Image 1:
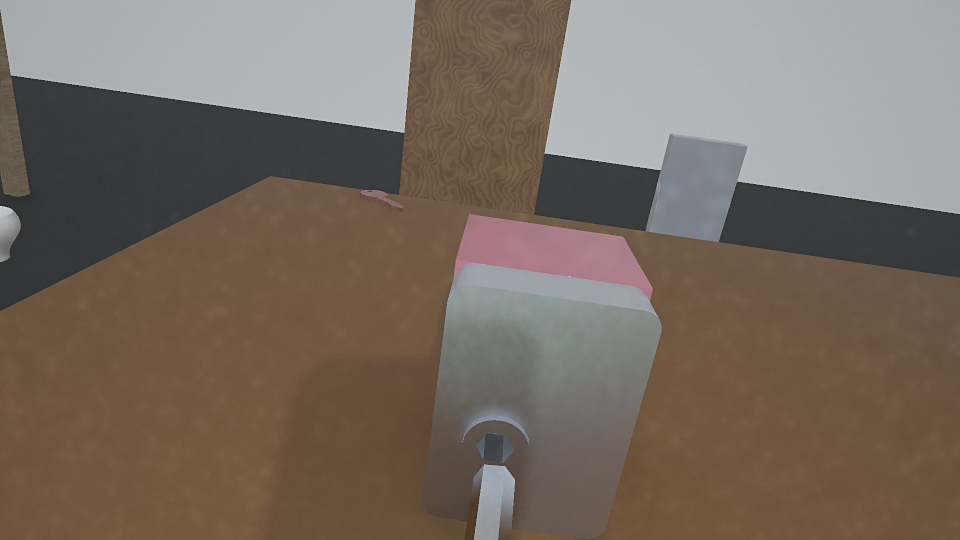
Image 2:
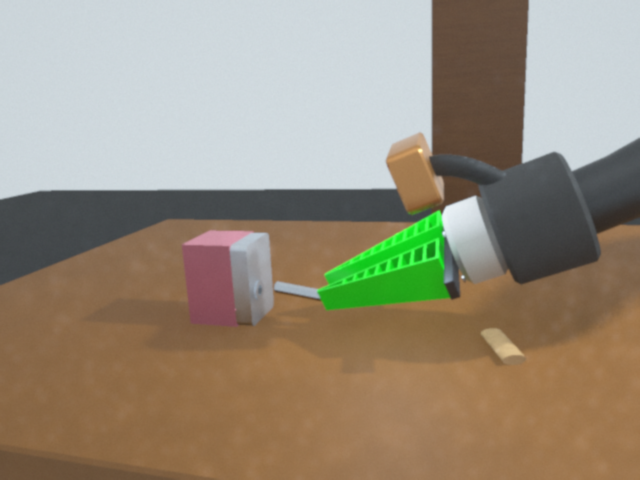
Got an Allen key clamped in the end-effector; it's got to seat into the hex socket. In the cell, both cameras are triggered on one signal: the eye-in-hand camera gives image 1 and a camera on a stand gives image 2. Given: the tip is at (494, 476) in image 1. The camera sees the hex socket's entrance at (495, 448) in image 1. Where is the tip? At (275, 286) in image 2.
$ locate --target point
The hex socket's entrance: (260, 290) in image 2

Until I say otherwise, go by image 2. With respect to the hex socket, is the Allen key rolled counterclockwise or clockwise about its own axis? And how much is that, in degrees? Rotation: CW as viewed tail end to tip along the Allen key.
Counterclockwise, 8°

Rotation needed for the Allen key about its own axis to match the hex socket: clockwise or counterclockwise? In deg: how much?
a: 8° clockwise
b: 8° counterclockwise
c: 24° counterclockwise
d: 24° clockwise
a

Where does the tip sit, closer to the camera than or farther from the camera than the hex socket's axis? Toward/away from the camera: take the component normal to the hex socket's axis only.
Closer

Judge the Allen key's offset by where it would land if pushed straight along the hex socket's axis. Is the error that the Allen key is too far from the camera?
No

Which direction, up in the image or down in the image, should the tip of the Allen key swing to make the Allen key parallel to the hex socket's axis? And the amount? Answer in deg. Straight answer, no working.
Down, 8°

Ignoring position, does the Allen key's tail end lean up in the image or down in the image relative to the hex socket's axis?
Down

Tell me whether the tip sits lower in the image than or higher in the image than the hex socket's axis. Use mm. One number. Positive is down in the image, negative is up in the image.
-3.1
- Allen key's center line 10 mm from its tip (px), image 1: (490, 517)
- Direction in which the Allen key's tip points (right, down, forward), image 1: [0.11, -0.47, 0.87]
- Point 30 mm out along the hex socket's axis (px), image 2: (296, 291)
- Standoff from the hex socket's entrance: 13.1 mm
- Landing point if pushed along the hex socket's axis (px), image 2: (259, 286)
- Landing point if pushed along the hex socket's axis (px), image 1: (496, 436)
